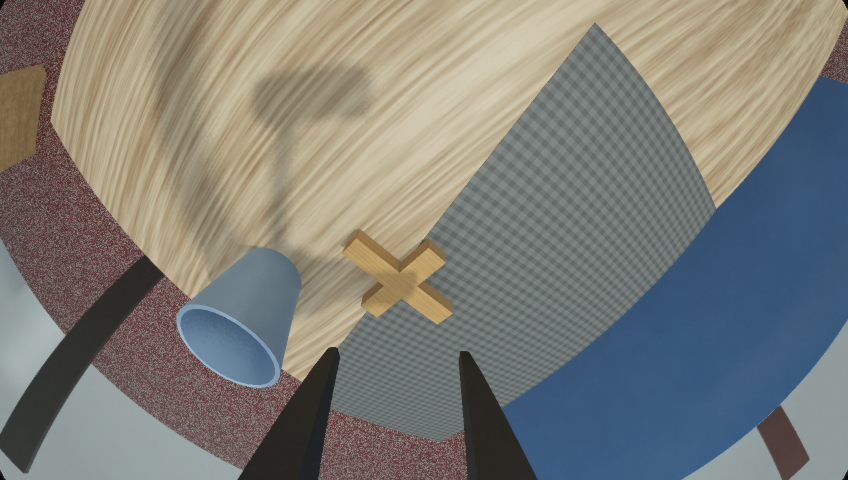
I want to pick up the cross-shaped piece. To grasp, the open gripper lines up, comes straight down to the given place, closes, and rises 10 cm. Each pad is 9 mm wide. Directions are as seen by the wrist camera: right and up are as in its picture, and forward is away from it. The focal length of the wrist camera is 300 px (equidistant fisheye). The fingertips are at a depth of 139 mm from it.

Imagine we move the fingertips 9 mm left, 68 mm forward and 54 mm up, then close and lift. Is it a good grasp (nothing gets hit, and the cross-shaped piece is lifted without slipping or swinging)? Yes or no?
No

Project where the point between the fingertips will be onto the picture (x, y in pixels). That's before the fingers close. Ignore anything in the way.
(393, 242)

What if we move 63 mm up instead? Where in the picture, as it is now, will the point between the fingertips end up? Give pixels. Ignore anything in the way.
(396, 226)

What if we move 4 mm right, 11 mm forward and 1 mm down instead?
(407, 350)

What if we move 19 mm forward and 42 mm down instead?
(402, 407)

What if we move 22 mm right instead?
(442, 355)
